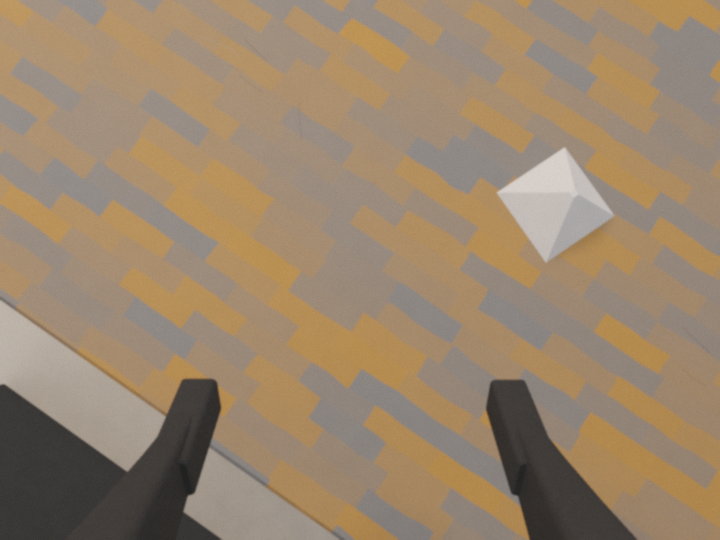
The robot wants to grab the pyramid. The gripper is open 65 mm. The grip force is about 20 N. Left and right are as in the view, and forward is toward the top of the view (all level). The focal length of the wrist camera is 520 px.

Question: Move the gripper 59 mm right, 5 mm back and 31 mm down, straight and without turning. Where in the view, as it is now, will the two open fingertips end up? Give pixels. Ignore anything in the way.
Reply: (440, 397) and (655, 398)

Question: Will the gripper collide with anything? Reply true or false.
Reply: false

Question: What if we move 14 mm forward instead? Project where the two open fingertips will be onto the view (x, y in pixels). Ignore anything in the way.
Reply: (221, 337) and (486, 338)

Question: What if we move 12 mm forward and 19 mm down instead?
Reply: (238, 341) and (469, 341)

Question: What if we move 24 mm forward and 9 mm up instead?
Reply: (211, 294) and (495, 296)

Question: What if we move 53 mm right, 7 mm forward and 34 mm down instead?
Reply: (420, 354) and (628, 355)

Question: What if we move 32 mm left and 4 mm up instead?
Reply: (78, 396) and (357, 397)

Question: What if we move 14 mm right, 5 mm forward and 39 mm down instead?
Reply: (297, 360) and (501, 361)

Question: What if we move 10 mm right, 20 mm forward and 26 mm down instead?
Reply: (278, 314) and (497, 315)
